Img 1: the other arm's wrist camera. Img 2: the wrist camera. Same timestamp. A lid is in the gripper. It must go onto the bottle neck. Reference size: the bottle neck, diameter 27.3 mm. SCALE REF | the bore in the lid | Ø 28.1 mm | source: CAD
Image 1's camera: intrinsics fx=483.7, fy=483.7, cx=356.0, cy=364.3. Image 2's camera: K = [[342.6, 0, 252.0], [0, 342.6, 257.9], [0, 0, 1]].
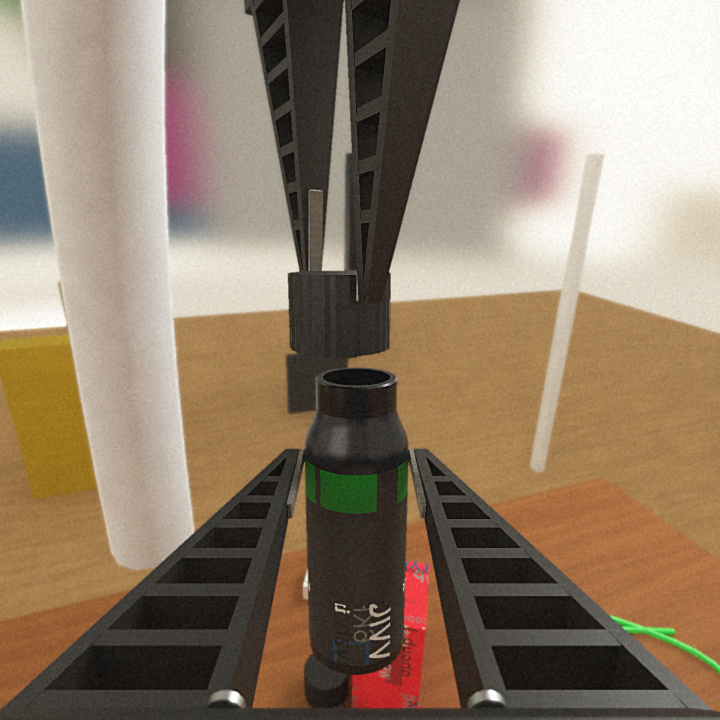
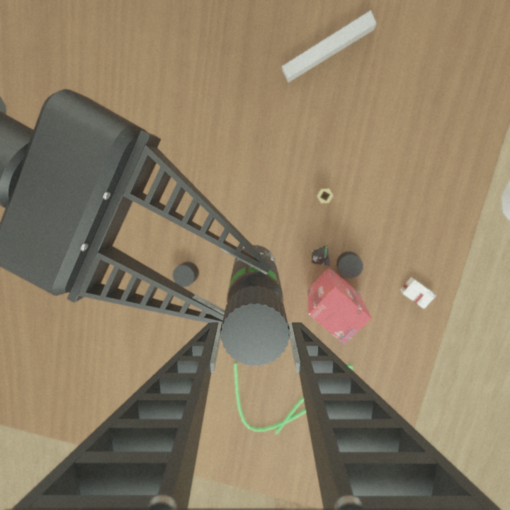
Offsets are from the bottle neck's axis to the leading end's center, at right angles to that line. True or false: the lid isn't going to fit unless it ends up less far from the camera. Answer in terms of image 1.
False
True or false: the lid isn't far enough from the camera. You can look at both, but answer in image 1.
True
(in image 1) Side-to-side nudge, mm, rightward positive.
5 mm
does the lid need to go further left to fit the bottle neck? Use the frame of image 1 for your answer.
no
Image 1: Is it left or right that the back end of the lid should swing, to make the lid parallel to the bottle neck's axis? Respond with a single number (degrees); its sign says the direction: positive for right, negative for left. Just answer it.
0.0
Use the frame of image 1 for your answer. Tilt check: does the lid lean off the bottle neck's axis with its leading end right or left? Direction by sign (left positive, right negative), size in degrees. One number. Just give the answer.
0.0
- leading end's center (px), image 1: (340, 346)
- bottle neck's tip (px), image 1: (356, 376)
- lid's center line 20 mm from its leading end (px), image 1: (339, 283)
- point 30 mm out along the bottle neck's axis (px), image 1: (356, 285)
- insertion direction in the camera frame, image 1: [0.00, 0.97, 0.23]
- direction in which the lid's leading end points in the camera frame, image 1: [0.00, 0.97, 0.23]
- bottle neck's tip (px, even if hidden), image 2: (255, 316)
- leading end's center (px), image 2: (255, 314)
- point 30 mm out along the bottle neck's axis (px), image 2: (255, 342)
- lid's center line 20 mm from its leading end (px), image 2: (255, 332)
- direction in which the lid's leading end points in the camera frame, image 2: [0.01, -0.26, 0.97]
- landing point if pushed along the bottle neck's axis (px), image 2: (255, 306)
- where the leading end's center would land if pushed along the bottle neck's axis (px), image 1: (340, 378)
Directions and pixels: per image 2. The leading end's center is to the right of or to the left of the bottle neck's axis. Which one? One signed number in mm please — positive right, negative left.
0
